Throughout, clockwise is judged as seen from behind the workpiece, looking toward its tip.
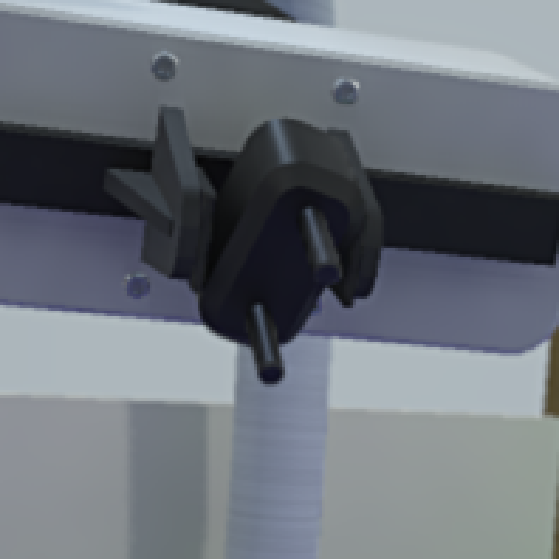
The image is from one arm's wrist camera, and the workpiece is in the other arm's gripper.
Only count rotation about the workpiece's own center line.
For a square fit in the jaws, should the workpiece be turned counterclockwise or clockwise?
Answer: Clockwise
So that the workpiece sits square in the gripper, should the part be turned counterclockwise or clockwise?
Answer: Clockwise
